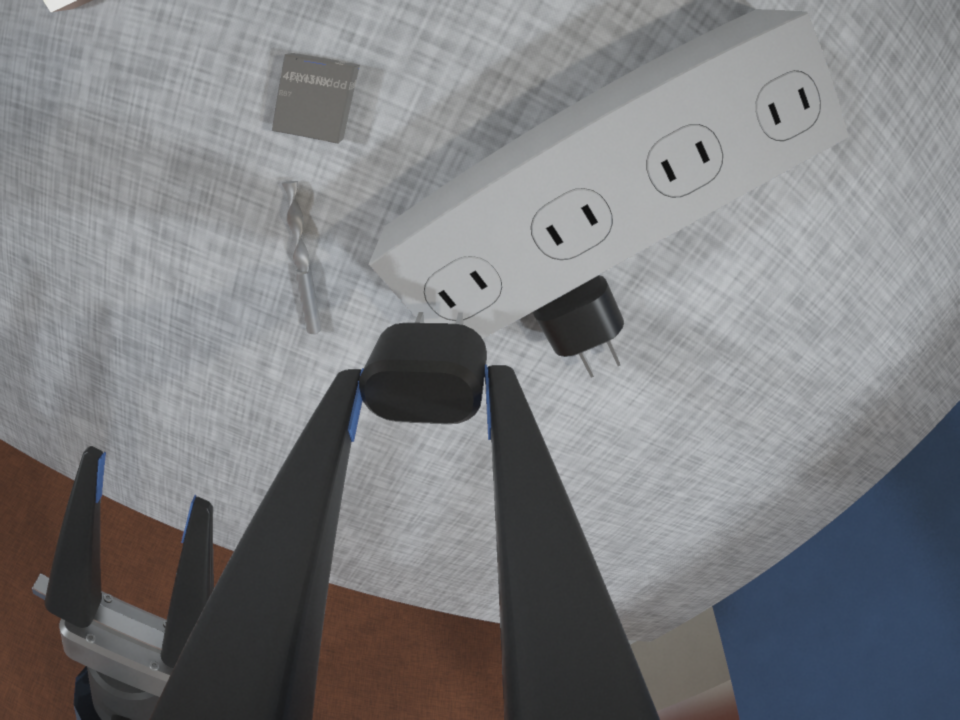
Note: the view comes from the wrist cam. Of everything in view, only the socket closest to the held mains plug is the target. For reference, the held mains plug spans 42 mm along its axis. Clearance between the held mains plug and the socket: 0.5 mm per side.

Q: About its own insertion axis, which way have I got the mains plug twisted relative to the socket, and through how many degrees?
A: Clockwise, through 33.2 degrees.
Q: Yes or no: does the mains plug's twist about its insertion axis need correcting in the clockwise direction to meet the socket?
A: No
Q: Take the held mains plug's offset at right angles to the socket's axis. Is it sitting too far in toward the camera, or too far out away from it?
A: Too far out away from it
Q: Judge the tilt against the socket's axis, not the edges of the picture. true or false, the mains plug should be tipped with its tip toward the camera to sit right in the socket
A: true
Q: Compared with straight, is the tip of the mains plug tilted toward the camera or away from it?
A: The tip is tilted 5.1° away from the camera.
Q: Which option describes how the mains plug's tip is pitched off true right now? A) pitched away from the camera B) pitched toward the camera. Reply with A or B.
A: A
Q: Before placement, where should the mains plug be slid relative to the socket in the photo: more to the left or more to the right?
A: It should be slid more to the right.
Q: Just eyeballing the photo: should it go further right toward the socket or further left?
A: It should go further right.
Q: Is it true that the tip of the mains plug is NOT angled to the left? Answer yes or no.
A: yes
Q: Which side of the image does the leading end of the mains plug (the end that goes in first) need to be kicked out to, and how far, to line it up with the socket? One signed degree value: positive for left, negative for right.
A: 5.1°
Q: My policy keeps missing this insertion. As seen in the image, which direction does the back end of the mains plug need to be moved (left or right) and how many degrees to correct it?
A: Right, 5.1 degrees
